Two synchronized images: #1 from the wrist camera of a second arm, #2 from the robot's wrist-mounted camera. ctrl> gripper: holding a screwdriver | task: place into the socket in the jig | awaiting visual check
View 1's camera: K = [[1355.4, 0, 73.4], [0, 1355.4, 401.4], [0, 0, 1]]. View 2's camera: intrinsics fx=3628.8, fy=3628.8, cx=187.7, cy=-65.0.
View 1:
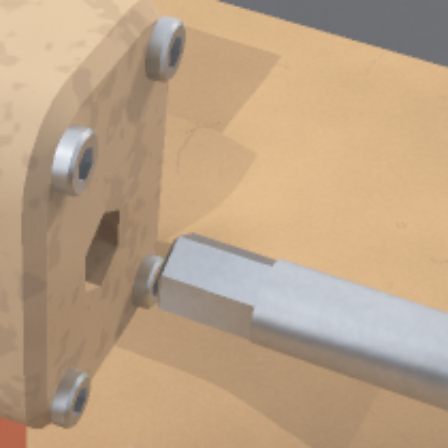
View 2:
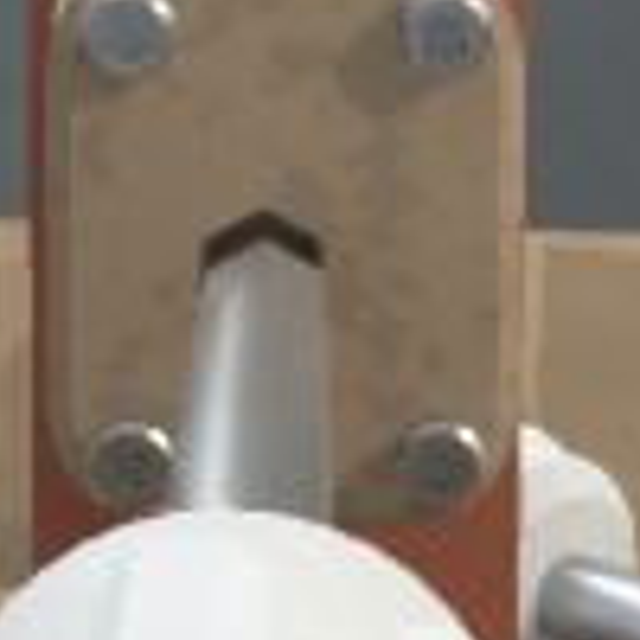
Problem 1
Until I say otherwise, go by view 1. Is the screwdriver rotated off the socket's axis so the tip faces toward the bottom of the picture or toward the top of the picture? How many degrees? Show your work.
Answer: Tip at [171, 269]
20 mm back along its center line: [367, 335]
If it were straight, that would be at [370, 329]
The difference has a component of 6.1 px toward the bottom of the picture
At about 10.82 px/mm, that's 6.1 / 10.82 = 0.6 mm
Its rear end leans asin(0.6 / 20) = 2° that way, so its tip points toward the top of the picture
Final answer: Up, 2 degrees
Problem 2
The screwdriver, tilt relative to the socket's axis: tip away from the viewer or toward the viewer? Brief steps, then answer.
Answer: If it were straight, the screwdriver would be seen about 75° from end-on
It's seen about 73° from end-on
Its rear end leans 75 - 73 = 2° toward the viewer, so its tip points away from the viewer
Final answer: Away
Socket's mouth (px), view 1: [102, 250]
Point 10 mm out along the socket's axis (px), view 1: [196, 279]
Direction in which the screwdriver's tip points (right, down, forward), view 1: [-0.89, -0.34, 0.32]
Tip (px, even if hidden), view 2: [264, 301]
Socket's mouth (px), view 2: [262, 276]
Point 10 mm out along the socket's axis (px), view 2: [265, 317]
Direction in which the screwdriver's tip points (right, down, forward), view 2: [0.04, -0.17, 0.98]
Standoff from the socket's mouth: 7.4 mm
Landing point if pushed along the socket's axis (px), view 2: [262, 271]
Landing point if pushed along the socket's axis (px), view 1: [102, 248]
